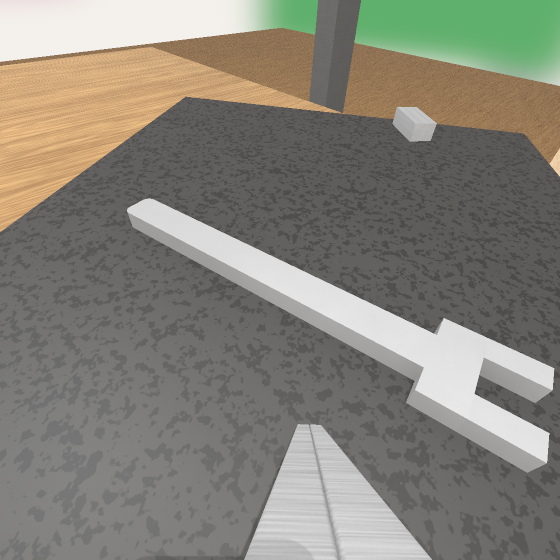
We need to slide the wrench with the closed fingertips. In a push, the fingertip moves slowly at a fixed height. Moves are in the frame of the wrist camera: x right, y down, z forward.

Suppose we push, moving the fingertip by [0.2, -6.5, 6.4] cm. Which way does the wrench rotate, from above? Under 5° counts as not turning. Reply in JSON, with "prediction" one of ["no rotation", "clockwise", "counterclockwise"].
{"prediction": "no rotation"}

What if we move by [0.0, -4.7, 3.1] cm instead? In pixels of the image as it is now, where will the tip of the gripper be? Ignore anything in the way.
[302, 304]

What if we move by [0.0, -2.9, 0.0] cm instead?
[308, 358]

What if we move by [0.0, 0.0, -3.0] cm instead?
[317, 482]
